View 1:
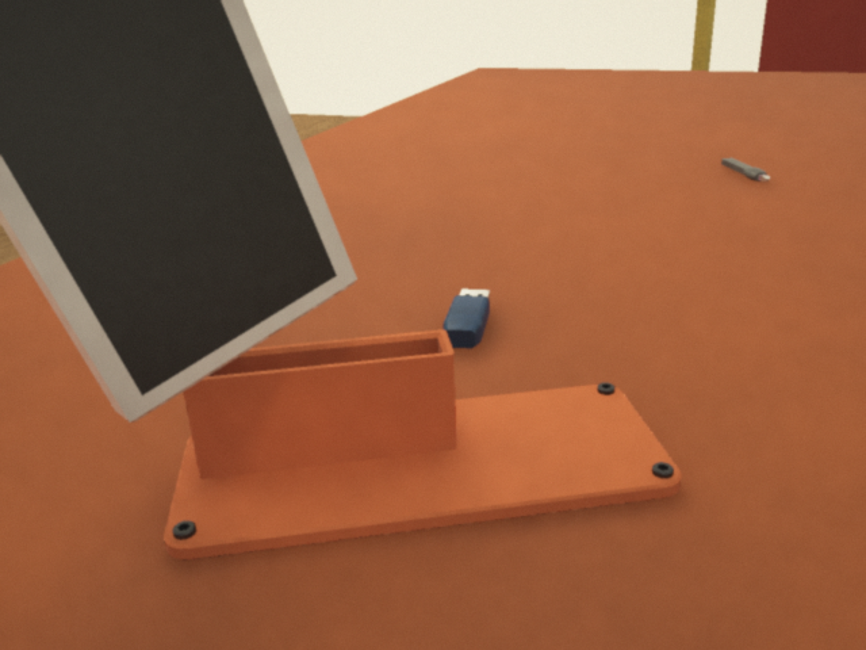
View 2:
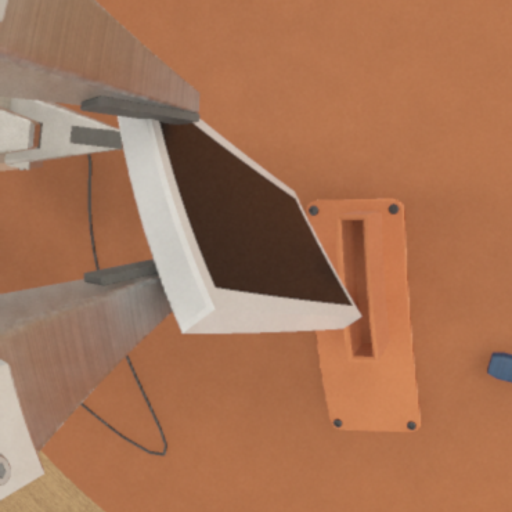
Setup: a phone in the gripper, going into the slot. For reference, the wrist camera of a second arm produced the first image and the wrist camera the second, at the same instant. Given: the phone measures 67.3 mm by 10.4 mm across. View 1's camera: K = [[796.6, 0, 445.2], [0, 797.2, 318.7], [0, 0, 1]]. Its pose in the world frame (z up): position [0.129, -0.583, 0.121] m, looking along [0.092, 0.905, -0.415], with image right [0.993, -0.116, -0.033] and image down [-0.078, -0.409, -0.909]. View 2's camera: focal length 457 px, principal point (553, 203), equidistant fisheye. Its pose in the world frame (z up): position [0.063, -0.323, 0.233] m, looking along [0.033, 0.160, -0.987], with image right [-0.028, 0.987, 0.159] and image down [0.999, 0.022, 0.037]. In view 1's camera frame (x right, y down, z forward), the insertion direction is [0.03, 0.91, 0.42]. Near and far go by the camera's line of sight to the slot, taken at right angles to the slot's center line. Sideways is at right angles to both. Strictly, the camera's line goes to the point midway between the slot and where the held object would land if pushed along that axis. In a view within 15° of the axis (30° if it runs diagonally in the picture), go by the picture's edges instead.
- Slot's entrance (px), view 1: (320, 354)
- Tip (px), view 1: (245, 344)
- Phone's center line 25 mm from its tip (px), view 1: (202, 257)
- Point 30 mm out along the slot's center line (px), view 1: (308, 252)
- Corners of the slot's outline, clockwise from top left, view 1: (197, 357), (437, 334), (443, 350), (192, 376)
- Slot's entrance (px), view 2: (355, 291)
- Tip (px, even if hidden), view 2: (316, 258)
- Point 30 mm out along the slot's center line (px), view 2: (337, 306)
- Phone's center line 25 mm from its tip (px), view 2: (295, 250)
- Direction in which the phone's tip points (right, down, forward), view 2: [-0.15, 0.24, 0.96]
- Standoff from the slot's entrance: 12.0 mm
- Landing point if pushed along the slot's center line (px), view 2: (325, 254)
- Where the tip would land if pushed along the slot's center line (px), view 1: (251, 386)

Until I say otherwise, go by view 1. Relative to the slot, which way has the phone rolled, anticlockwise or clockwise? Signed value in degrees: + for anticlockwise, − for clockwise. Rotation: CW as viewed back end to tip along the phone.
31.8

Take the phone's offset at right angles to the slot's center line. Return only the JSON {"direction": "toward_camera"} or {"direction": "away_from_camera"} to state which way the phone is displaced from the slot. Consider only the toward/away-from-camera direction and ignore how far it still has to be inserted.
{"direction": "toward_camera"}

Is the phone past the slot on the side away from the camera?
No

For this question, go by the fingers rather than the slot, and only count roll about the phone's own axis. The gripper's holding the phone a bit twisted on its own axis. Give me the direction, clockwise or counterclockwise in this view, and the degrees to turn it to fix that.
Clockwise, 31.8°

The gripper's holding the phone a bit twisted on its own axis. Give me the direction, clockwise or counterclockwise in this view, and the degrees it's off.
Counterclockwise, 31.8°

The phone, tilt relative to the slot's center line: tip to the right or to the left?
Right

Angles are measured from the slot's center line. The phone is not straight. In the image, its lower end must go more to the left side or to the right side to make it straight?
left

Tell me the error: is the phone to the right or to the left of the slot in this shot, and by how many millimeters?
To the left, 18.8 millimeters

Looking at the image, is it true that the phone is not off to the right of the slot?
Yes
